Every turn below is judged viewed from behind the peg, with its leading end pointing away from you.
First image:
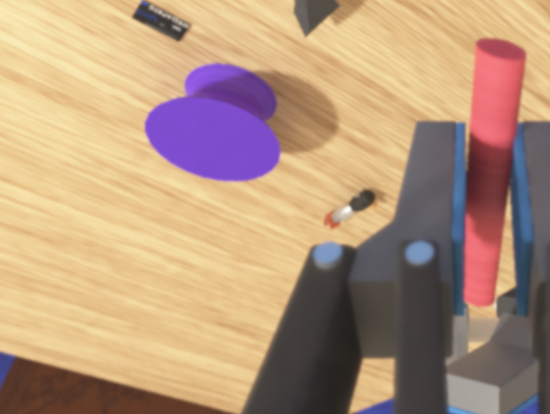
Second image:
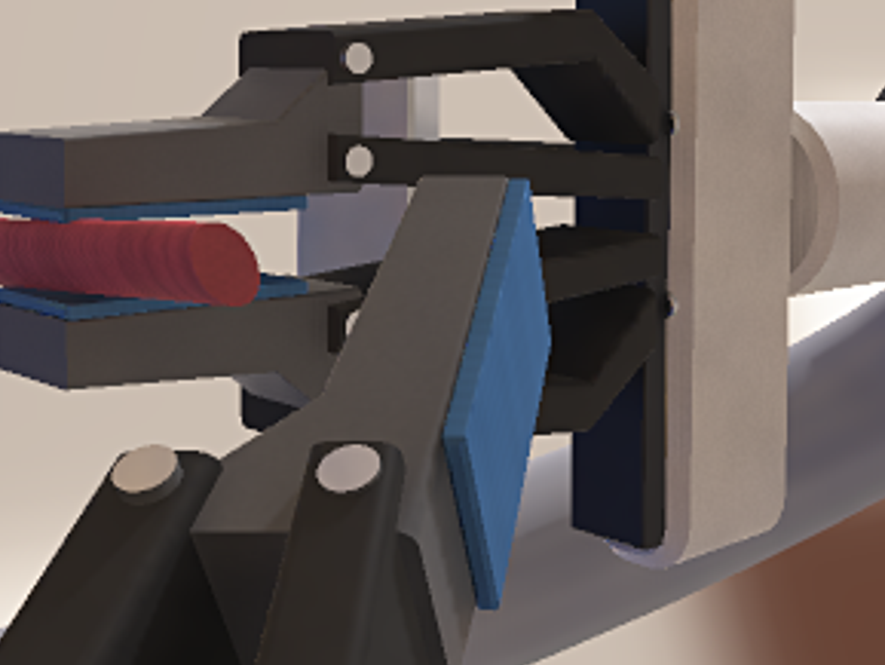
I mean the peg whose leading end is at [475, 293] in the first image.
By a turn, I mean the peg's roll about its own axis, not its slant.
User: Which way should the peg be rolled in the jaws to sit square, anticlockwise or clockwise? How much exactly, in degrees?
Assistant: 31.8° anticlockwise
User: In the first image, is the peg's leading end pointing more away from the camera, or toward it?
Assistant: Away
